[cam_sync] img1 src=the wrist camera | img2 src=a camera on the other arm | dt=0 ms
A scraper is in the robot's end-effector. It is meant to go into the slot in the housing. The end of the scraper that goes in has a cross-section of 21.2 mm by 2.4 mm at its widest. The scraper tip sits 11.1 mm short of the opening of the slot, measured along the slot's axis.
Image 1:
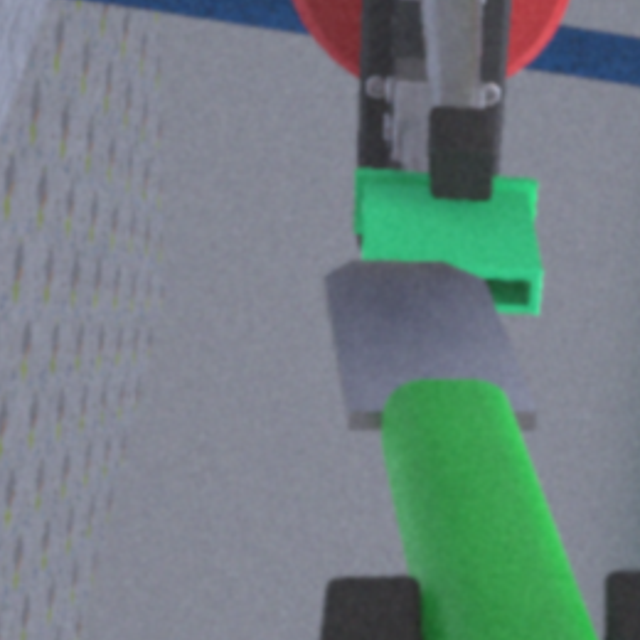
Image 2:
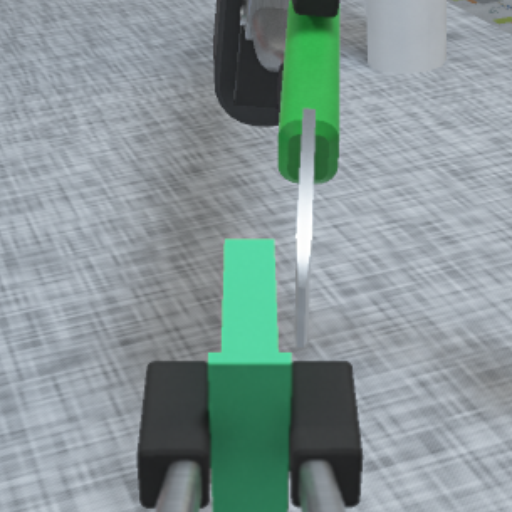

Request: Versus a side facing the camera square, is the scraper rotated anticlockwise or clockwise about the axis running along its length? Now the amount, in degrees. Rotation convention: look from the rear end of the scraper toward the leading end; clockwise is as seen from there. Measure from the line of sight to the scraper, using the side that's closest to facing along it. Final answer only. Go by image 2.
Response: 1 deg clockwise
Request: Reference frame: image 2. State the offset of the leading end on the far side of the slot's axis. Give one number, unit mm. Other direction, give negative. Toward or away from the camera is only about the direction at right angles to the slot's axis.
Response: 8.6
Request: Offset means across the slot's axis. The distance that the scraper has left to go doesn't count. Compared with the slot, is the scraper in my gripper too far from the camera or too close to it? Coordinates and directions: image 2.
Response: It's too far from the camera.
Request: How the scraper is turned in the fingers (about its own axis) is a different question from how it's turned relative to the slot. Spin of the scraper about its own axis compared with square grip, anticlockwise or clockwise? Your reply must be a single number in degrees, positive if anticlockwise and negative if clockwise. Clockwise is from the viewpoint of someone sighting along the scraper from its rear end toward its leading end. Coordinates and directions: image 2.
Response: -5
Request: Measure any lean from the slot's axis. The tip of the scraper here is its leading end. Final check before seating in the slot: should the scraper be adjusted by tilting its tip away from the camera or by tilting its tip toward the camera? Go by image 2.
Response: It should be adjusted by tilting its tip 5° toward the camera.
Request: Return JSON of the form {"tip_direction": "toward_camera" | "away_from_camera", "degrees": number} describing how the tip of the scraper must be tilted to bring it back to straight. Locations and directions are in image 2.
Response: {"tip_direction": "toward_camera", "degrees": 5}
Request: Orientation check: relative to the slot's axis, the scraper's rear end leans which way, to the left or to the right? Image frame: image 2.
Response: Right
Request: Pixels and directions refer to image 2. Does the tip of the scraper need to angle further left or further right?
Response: Further right
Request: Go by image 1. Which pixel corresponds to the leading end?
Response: [398, 264]
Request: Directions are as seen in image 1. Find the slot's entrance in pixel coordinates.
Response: [451, 289]
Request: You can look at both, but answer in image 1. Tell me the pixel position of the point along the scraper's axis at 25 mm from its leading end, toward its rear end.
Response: [418, 335]
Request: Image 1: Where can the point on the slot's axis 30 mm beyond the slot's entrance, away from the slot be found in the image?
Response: [460, 385]
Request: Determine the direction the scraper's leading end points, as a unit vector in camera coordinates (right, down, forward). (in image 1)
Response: [-0.18, -0.48, 0.86]
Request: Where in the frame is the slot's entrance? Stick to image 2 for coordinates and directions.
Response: [249, 313]
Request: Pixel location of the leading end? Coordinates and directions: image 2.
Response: [301, 318]
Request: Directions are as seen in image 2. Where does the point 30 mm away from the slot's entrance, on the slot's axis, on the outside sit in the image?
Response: [249, 217]
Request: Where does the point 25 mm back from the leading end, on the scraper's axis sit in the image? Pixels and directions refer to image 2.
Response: [305, 230]
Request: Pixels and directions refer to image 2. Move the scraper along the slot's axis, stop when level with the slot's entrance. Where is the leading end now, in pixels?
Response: [303, 357]
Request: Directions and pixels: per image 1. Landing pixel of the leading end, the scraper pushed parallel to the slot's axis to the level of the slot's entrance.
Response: [397, 232]
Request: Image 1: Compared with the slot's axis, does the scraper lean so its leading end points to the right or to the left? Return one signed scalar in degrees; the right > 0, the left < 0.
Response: -6
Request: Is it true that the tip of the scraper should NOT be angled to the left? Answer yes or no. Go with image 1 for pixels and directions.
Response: yes
